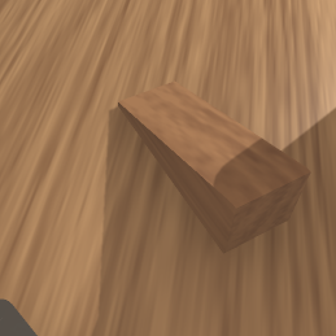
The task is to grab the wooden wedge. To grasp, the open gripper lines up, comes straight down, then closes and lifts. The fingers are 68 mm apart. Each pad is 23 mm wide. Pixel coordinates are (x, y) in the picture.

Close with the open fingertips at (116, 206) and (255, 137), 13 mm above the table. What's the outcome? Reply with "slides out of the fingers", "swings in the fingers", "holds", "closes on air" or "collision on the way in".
holds
